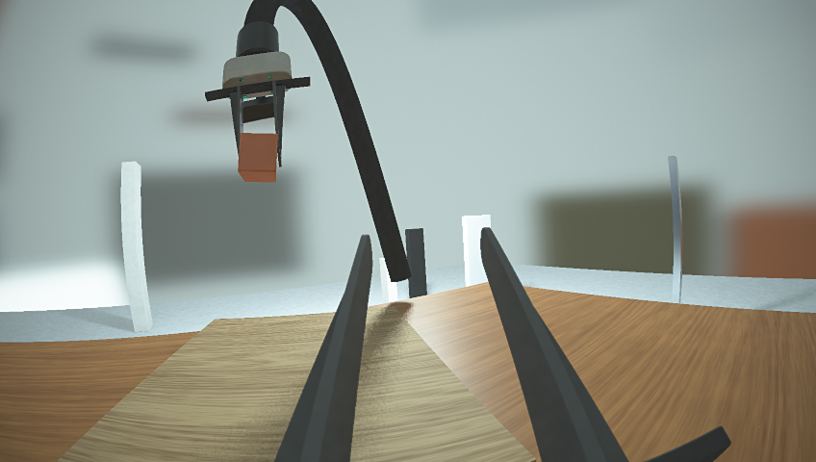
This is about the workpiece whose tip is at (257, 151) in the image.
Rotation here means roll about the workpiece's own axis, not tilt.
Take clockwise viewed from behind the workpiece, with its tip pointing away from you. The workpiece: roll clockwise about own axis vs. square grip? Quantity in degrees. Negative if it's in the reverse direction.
-9
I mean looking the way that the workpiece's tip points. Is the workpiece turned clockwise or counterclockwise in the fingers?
counterclockwise
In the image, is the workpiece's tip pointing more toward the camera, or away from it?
toward
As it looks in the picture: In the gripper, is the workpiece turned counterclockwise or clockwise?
clockwise
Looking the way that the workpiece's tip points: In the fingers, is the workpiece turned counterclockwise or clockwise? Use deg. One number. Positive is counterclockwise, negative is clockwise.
9
